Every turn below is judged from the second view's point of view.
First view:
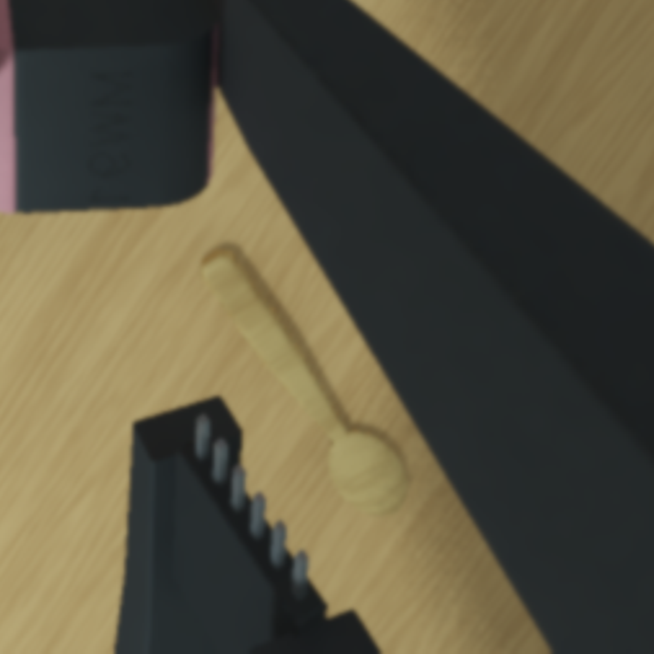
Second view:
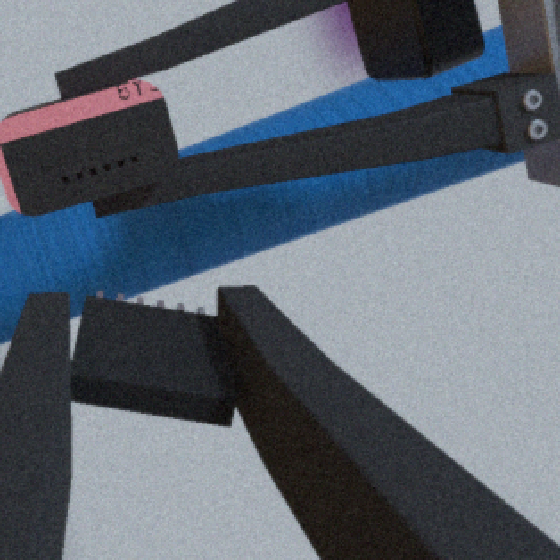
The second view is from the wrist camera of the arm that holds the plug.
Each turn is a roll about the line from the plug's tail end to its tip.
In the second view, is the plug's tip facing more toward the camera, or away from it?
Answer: Away
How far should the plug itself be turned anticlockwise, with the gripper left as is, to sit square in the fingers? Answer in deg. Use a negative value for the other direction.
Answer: 9
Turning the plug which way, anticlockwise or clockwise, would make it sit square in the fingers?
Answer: Anticlockwise
